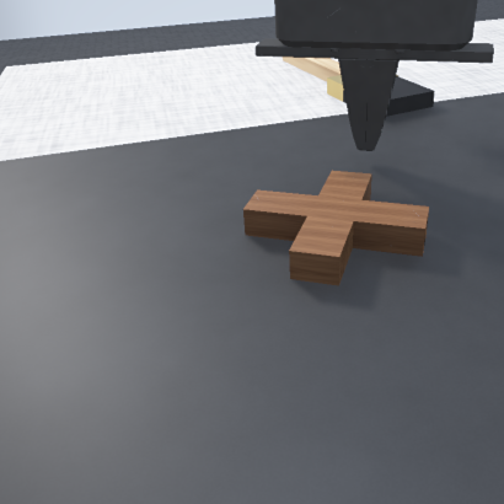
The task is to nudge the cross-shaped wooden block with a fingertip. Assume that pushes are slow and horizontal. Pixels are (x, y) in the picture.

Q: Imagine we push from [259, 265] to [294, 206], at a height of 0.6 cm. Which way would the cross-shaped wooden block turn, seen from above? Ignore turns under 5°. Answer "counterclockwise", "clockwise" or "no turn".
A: clockwise
